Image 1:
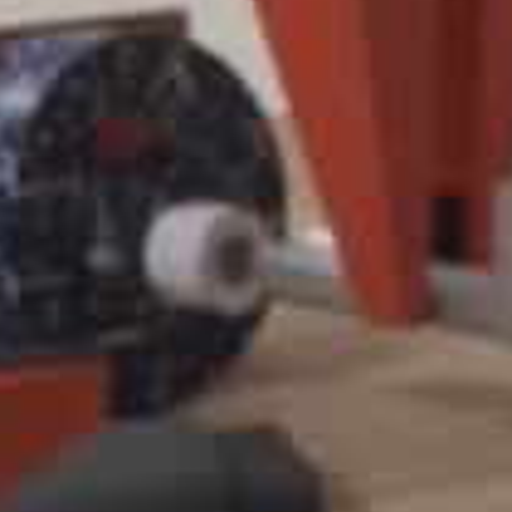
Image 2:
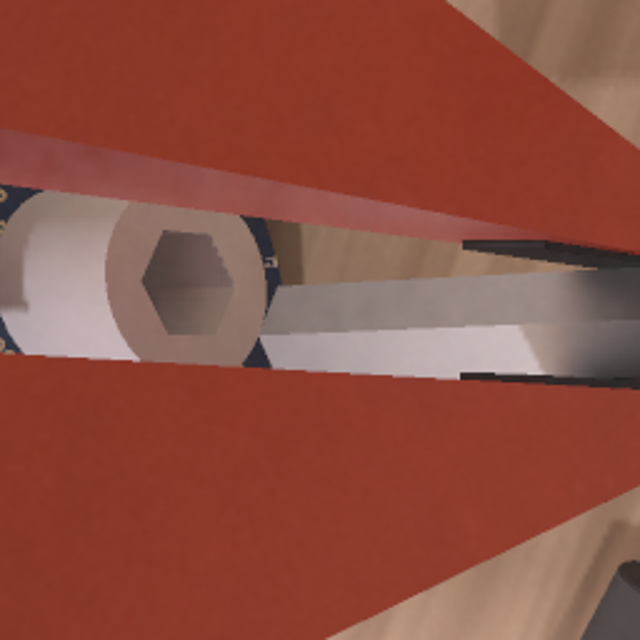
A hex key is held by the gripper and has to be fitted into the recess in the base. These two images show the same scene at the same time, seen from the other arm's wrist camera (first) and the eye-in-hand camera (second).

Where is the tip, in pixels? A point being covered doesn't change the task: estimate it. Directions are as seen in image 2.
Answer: (295, 339)
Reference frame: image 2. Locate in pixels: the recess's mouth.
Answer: (189, 284)
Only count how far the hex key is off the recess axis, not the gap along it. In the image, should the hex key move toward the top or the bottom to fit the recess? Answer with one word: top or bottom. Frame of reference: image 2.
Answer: top
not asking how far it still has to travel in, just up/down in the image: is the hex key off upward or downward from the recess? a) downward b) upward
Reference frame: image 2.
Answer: a
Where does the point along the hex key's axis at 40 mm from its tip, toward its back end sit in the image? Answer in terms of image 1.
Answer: (483, 303)
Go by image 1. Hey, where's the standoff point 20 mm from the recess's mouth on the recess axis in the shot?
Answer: (331, 271)
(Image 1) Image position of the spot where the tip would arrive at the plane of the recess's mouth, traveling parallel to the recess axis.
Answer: (215, 264)
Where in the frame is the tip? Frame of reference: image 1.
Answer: (266, 270)
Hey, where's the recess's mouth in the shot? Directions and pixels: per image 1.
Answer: (236, 260)
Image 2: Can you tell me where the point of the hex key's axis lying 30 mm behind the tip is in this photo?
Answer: (628, 325)
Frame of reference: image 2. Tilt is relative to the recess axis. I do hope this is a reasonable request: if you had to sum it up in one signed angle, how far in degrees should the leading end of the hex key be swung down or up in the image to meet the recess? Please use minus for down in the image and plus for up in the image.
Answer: +2°
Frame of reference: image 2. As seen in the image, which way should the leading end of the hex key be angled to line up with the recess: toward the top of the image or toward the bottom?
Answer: top
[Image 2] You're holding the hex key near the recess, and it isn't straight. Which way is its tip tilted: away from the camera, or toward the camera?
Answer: toward
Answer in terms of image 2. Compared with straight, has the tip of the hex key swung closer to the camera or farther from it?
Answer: closer
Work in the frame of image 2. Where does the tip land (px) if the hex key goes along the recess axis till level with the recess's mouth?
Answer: (190, 339)
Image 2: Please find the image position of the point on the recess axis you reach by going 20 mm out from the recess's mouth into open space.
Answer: (389, 281)
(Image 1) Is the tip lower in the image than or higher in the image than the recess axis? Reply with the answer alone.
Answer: lower
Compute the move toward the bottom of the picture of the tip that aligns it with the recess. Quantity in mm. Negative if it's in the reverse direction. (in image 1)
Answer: -1.0
